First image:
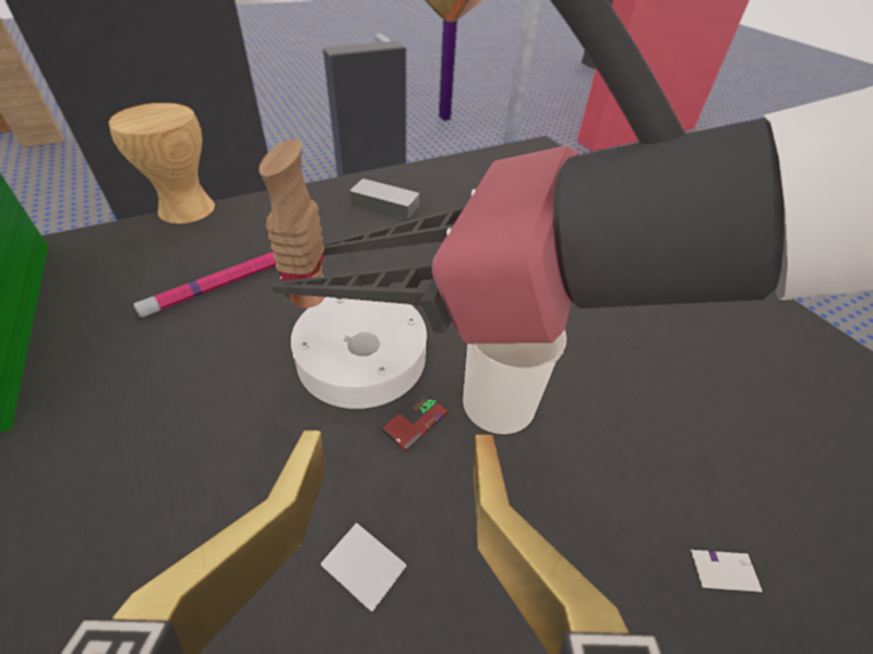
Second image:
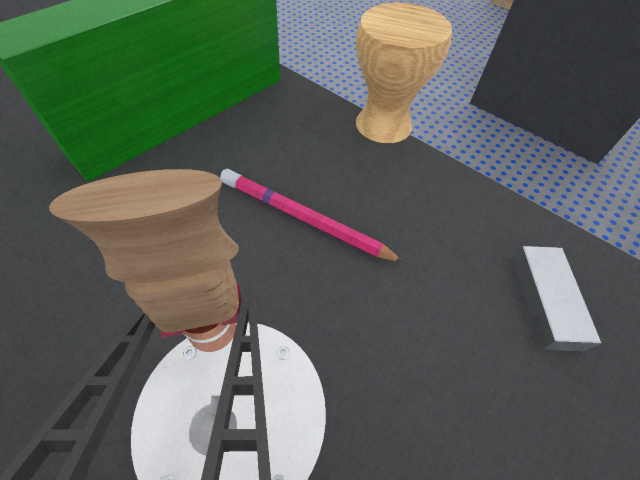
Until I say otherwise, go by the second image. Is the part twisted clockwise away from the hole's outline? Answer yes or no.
No

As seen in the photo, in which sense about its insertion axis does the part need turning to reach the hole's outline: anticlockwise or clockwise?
clockwise

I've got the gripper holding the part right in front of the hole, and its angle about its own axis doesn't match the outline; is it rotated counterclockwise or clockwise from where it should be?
It's rotated 12.4° counterclockwise from where it should be.

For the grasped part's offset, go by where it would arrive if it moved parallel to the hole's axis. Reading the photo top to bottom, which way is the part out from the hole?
Toward the top
